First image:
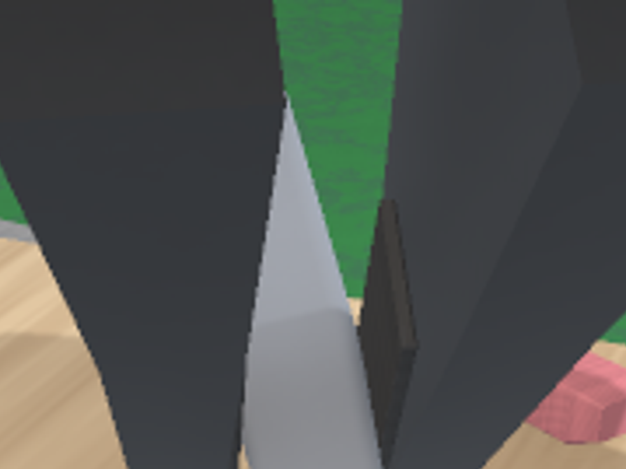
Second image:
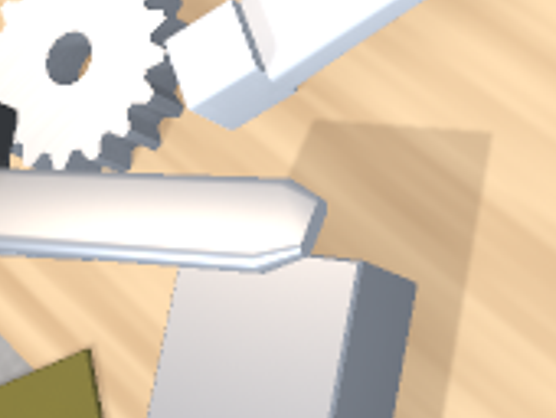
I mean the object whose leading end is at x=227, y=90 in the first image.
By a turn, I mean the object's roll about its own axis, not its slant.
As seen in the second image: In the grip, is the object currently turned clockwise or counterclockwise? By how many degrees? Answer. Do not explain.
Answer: 16.7° clockwise
